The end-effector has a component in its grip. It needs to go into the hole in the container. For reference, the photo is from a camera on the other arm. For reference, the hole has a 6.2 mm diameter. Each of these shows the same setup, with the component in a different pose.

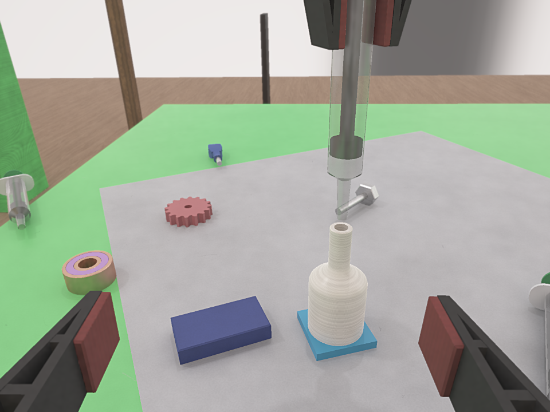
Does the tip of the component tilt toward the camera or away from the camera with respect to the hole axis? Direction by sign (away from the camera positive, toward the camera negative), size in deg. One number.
0.0

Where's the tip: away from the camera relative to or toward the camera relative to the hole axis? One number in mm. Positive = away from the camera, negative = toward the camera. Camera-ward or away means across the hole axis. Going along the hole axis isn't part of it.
0
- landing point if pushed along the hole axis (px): [341, 227]
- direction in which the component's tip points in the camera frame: [0.02, 0.89, 0.45]

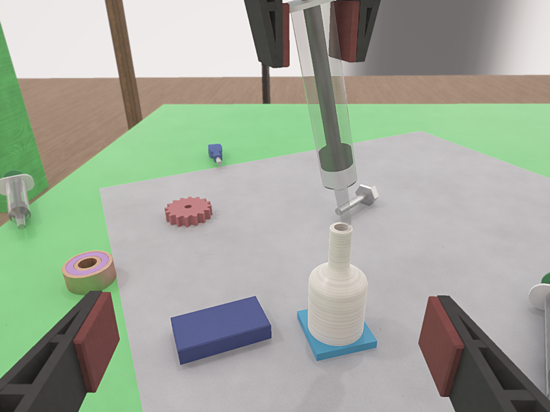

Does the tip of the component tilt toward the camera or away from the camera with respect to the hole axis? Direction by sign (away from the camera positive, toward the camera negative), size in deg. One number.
6.9

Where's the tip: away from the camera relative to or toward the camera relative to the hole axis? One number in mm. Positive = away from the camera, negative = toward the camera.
0
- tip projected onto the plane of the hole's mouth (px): [346, 227]
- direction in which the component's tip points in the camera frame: [0.22, 0.83, 0.52]

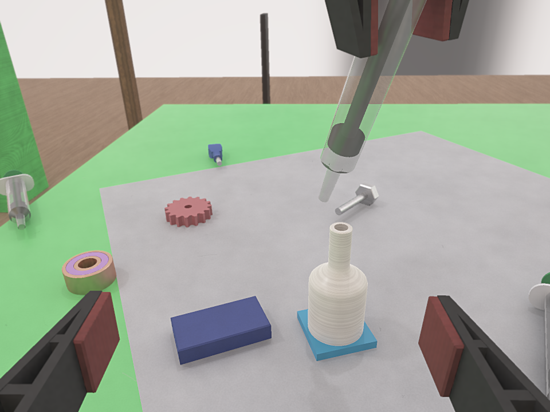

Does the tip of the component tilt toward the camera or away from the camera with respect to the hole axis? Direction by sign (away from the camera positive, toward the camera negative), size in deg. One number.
18.1

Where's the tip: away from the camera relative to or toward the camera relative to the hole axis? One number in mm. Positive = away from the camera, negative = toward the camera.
3
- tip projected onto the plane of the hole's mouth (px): [322, 223]
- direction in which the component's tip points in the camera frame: [-0.18, 0.67, 0.72]

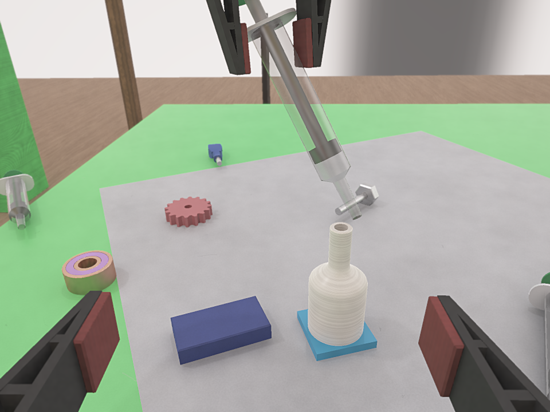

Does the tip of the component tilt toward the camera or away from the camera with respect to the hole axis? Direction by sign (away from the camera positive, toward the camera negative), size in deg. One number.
-13.9

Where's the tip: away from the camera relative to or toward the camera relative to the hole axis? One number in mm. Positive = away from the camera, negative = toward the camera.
3
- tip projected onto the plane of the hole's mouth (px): [356, 224]
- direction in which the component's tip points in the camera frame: [0.45, 0.89, 0.12]
